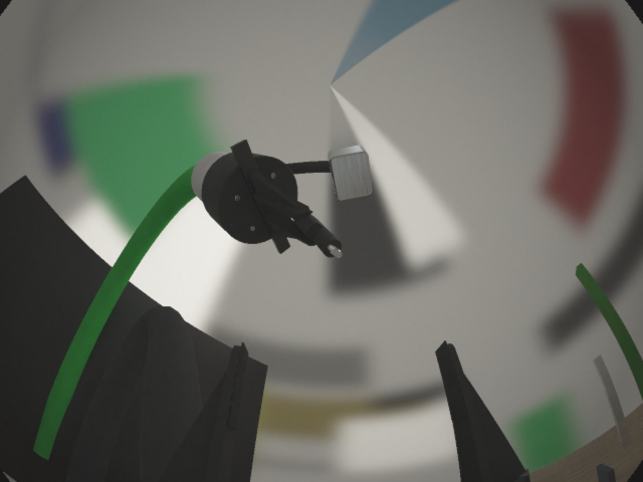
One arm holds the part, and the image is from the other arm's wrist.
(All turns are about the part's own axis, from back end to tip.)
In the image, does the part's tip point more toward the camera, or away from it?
Toward
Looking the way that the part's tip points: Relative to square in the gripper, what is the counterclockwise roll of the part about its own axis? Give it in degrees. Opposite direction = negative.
-28
